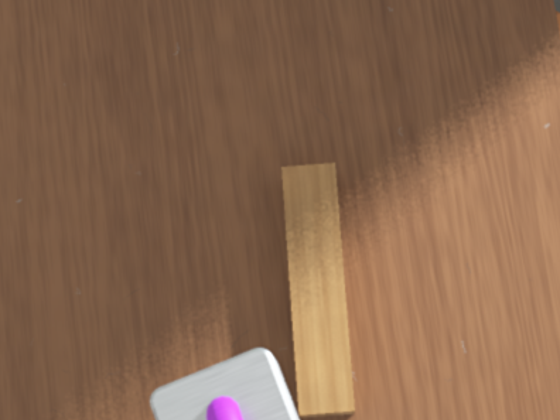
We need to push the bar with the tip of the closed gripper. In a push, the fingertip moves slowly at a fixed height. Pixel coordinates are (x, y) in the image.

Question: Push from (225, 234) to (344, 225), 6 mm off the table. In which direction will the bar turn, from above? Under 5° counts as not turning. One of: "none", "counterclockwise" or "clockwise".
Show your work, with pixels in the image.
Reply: In the image, it goes mostly right.
The center of mass is at (317, 289).
The push's line passes above the center of mass.
Pushing right, above the center of mass, turns it clockwise.
Answer: clockwise
